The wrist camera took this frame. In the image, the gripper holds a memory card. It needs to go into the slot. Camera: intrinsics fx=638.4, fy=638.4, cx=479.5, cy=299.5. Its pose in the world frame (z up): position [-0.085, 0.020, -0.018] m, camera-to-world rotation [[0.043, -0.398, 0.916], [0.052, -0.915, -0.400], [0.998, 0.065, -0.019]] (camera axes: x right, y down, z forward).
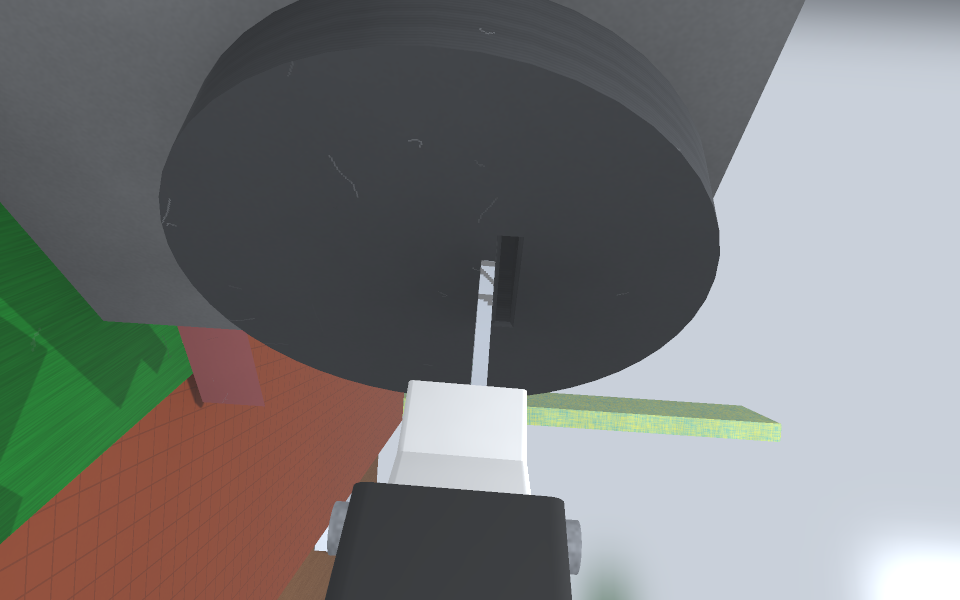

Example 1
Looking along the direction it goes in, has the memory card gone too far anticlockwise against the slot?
No
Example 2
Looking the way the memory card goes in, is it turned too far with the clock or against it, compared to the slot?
With it
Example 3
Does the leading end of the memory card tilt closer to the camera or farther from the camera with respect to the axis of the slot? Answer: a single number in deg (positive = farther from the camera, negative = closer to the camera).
-6
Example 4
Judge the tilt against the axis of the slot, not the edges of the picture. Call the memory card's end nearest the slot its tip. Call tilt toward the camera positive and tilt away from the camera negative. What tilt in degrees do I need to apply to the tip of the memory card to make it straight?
-6°
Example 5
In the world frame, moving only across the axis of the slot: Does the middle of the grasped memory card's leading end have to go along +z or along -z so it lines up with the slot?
+z
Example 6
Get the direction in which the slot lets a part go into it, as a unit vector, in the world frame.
[0.85, 0.53, 0.00]
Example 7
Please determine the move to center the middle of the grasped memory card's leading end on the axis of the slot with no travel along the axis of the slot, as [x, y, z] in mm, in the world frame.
[0.0, 0.0, 3.5]
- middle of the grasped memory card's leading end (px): (484, 298)
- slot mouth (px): (505, 286)
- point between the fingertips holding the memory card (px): (462, 448)
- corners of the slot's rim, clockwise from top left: (501, 238), (519, 239), (509, 325), (495, 324)
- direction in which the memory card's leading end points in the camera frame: [0.07, -0.88, 0.48]
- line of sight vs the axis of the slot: 54°
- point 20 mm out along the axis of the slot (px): (500, 393)
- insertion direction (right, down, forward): [0.06, -0.82, 0.56]
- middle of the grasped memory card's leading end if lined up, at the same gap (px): (505, 299)
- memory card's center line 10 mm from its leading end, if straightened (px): (480, 350)
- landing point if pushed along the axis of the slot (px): (485, 284)
